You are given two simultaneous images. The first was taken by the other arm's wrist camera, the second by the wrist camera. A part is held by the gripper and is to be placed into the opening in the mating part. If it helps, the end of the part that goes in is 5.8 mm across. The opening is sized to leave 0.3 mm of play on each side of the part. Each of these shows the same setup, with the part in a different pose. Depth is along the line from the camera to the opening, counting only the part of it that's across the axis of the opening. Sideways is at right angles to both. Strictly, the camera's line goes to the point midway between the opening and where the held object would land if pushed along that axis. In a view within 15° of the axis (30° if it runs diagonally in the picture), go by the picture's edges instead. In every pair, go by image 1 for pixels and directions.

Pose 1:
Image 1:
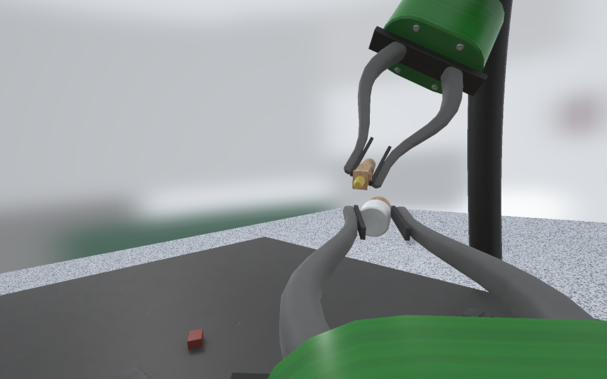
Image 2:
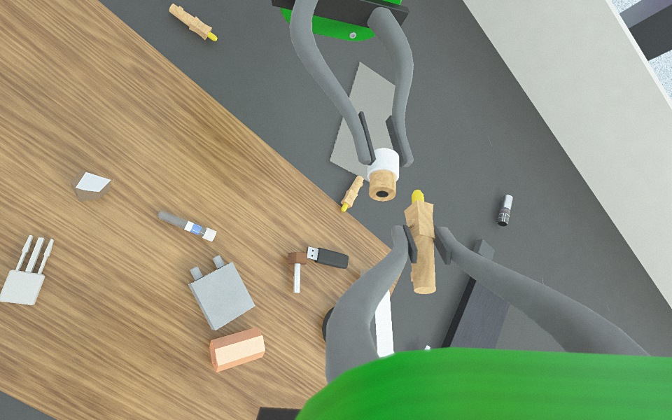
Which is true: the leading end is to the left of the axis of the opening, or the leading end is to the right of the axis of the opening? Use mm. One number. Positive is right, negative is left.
-17
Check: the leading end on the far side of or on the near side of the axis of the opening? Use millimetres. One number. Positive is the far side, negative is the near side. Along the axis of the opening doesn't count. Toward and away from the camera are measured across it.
-5
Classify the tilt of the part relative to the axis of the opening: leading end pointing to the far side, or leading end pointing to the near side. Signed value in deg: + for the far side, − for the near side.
+2
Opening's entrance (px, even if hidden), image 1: (378, 207)
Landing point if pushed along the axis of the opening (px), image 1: (357, 185)
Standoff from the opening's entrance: 1 mm

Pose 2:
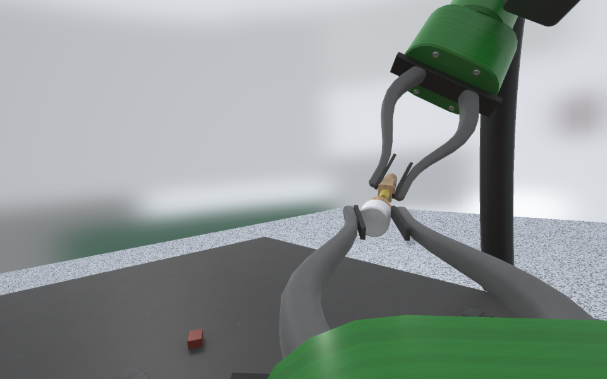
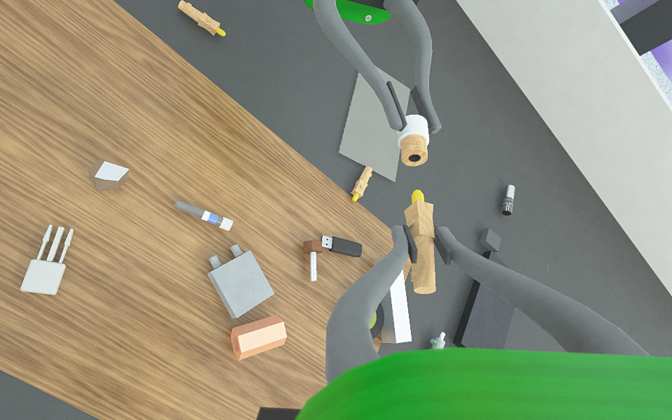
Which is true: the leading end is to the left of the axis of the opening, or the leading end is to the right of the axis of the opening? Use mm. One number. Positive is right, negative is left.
0
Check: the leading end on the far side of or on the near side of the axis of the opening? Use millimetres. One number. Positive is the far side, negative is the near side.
0
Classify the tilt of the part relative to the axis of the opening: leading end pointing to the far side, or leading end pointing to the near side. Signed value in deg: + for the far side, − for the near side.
0
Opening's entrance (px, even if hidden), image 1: (378, 207)
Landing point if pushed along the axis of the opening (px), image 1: (378, 207)
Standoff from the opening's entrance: 21 mm

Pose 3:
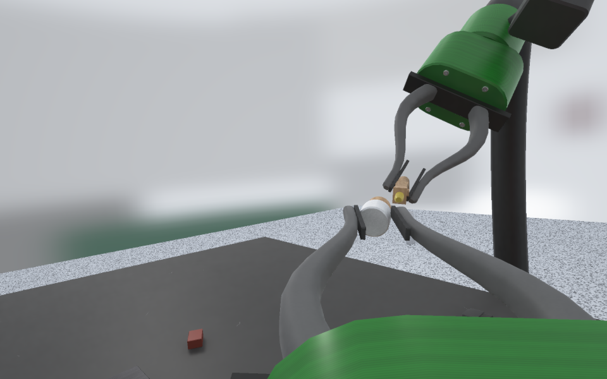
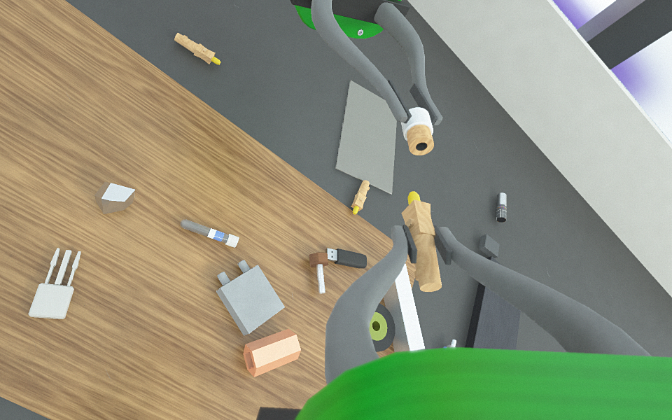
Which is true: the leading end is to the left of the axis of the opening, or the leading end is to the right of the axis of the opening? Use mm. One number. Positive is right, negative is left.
+9
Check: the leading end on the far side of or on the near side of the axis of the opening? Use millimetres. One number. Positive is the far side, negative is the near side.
+2
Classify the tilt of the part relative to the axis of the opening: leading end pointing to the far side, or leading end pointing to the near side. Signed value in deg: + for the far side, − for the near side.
0
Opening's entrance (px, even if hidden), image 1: (378, 207)
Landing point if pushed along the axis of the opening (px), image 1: (394, 216)
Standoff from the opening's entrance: 33 mm

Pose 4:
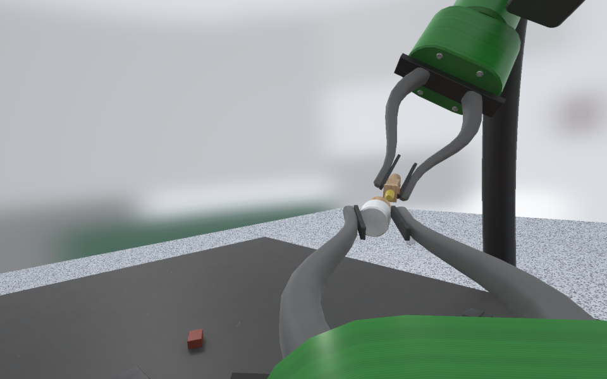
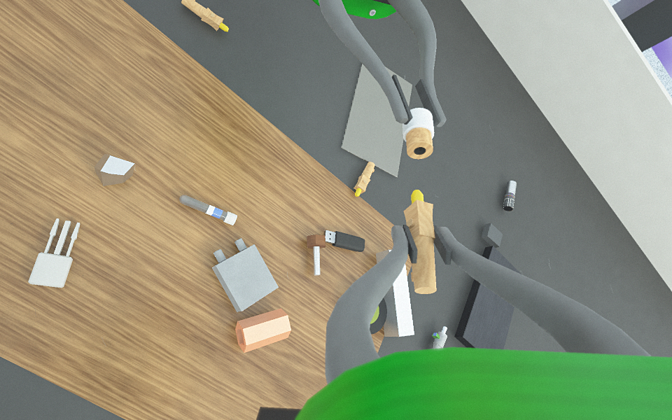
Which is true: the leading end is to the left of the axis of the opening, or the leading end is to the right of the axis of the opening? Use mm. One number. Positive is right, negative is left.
+3
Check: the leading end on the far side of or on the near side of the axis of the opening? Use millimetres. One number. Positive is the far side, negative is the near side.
0
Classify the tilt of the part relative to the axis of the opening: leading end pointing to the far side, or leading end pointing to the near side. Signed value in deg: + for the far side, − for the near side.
0
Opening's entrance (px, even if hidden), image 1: (378, 207)
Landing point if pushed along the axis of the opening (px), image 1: (384, 210)
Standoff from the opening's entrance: 26 mm
